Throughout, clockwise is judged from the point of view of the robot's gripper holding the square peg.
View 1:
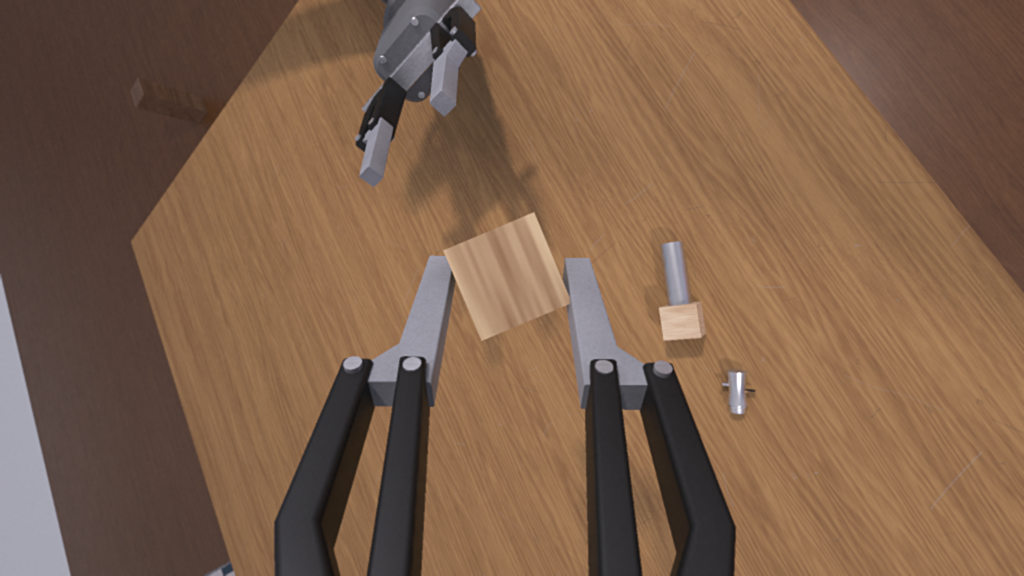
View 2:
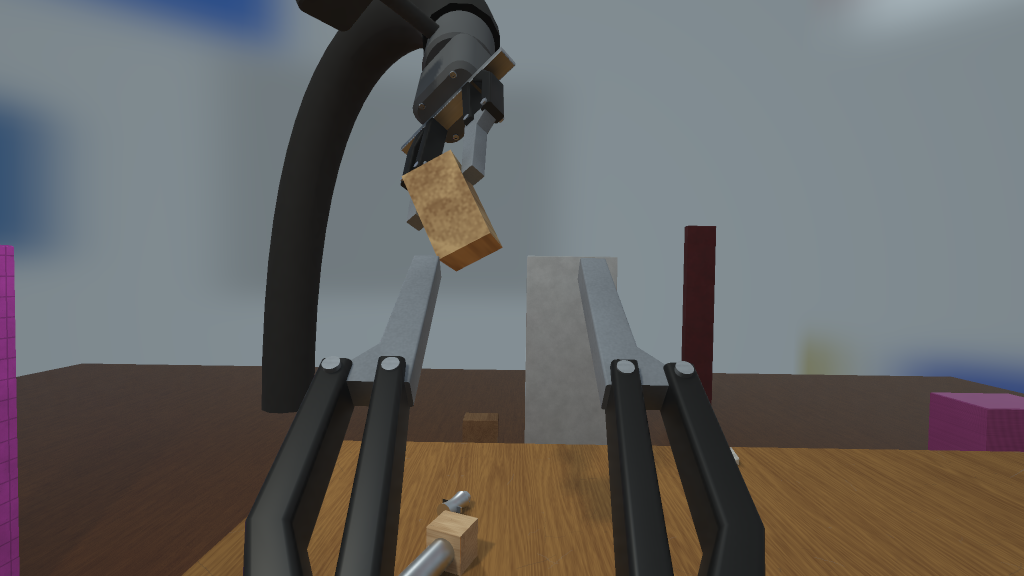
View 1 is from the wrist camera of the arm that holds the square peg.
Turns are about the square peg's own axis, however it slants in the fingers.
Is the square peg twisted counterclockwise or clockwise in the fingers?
counterclockwise
